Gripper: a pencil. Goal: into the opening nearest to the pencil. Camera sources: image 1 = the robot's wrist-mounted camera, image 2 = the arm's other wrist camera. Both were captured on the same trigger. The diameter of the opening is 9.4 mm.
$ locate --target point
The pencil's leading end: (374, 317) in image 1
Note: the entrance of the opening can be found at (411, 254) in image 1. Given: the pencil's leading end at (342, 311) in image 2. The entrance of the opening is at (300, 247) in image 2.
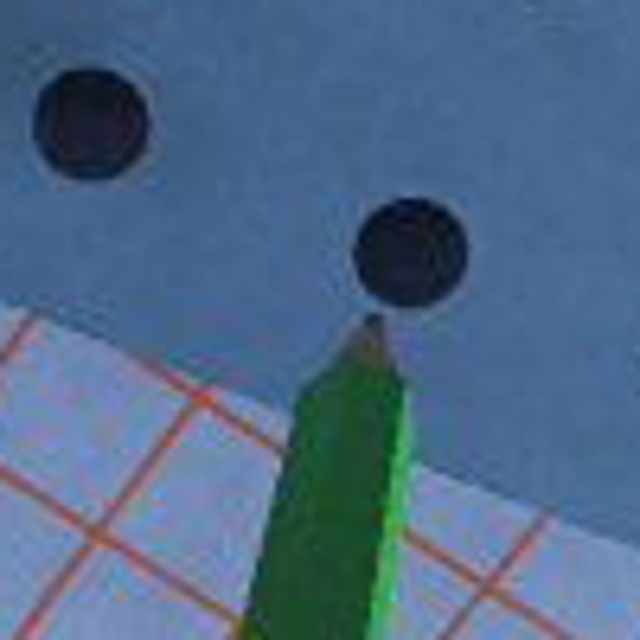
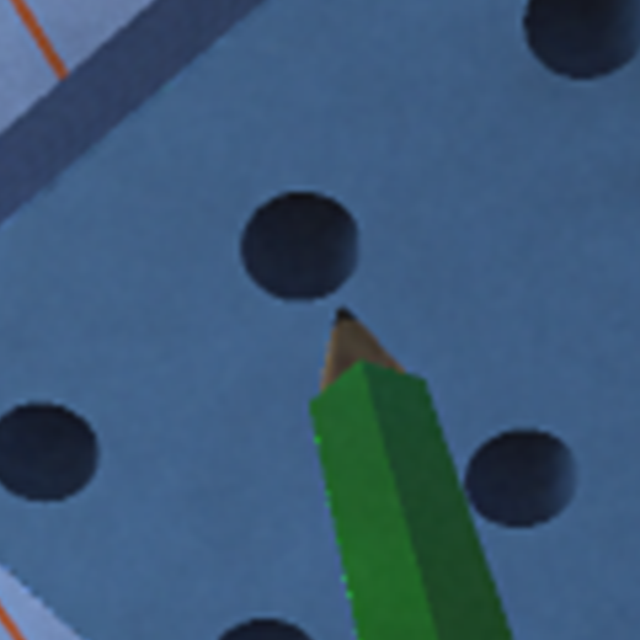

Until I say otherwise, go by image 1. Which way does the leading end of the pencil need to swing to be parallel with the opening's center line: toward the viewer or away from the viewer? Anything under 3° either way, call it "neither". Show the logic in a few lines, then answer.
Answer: Leading end at (374, 317)
50 mm back along its center line: (320, 601)
If it were straight, that would be at (411, 606)
The difference has a component of 16.3 px toward the viewer
At about 15.31 px/mm, that's 16.3 / 15.31 = 1.1 mm
Its back end leans asin(1.1 / 50) = 1° that way, so its leading end points away from the viewer
Answer: neither
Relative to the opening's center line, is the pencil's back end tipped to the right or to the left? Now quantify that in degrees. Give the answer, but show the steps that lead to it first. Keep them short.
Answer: Leading end at (374, 317)
50 mm back along its center line: (320, 601)
If it were straight, that would be at (411, 606)
The difference has a component of 89.4 px to the left
At about 17.01 px/mm, that's 89.4 / 17.01 = 5.3 mm
Its back end leans asin(5.3 / 50) = 6° that way, so its leading end points to the right
Answer: left, 6°
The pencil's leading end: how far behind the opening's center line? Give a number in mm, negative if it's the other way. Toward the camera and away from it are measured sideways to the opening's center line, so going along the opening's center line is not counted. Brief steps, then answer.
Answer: Image 1: leading end at (374, 317), opening at (411, 254)
Image 2: leading end at (342, 311), opening at (300, 247)
Let g be the gap along the axis, d the offset away from image 1's camera, and s the offset to the right in image 1
s ≈ -3.5 mm
In image 1 it looks 4.1 mm out along the axis: 0.32 g + 0.95 d + 0.02 s = 4.1
In image 2 it looks 4.7 mm out along the axis: 0.41 g - 0.32 d + 0.85 s = 4.7
Solving: g = 17.5 mm, d = -1.5 mm
Answer: -1.5
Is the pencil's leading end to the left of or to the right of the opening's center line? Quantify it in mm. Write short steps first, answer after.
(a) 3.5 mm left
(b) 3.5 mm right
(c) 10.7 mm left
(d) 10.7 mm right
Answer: Leading end at (374, 317), opening at (411, 254)
Gap along the axis ≈ 17.4 mm
Pushed straight in, it lands at (365, 243)
Its miss has a component of 43.7 px to the left
Scale that way ≈ 12.46 px/mm
Offset = 43.7 / 12.46 = 3.5 mm
Answer: a
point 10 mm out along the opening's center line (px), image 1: (418, 295)
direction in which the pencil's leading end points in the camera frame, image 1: [0.11, -0.46, 0.88]
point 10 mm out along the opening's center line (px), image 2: (304, 303)
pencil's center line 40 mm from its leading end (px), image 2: (413, 571)
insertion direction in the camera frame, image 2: [0.02, -0.48, 0.88]
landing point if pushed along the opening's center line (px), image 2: (332, 212)
